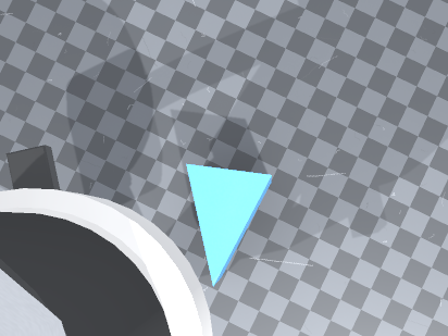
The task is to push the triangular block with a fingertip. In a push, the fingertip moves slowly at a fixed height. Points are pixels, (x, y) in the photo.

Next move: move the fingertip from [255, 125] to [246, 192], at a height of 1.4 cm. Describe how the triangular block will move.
It slides, and turns clockwise by about 25° (seen from above).
